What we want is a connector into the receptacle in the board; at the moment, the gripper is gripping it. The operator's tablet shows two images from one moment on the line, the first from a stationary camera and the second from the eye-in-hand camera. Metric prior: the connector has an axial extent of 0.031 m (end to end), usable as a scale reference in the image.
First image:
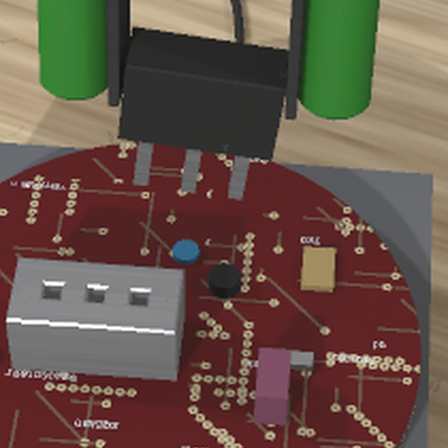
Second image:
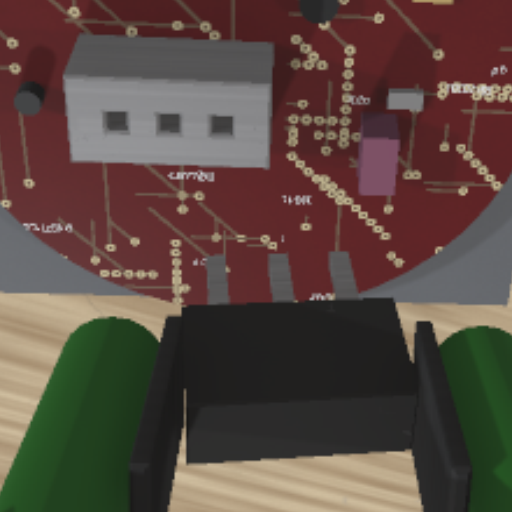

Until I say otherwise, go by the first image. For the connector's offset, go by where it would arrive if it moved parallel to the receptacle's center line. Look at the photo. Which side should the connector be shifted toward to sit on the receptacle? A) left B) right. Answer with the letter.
A
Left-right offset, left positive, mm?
-16.9 mm
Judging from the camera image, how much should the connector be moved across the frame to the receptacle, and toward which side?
16.9 mm toward the left
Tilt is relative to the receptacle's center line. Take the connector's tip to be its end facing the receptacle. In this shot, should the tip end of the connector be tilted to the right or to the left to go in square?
It should be tilted to the right.
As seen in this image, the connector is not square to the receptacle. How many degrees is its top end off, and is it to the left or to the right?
6 degrees, to the right
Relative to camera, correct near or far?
Far
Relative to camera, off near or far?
Near
